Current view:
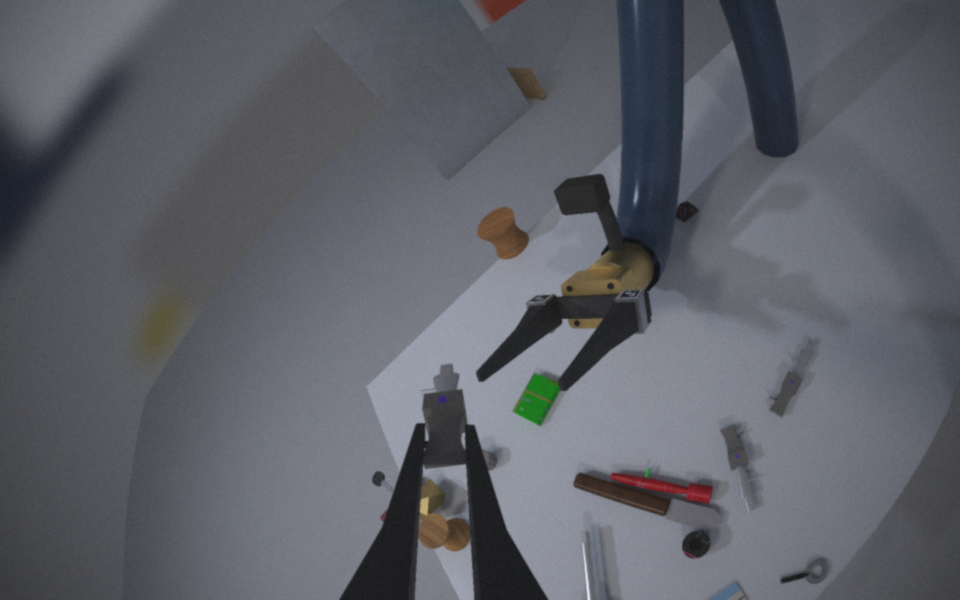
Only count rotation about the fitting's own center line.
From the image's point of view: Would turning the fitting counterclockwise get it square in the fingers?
no
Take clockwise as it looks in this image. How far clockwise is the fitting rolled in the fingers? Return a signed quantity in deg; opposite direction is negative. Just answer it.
-10.3
